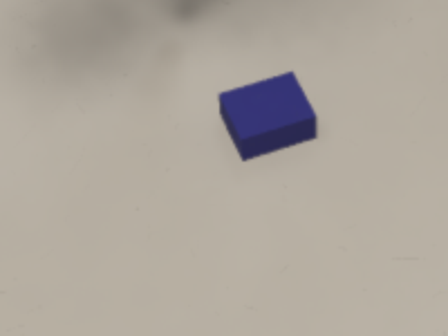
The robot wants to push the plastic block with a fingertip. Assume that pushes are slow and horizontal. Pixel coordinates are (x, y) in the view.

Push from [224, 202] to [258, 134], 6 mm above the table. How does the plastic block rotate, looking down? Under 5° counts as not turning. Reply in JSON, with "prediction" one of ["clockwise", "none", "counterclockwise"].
{"prediction": "clockwise"}
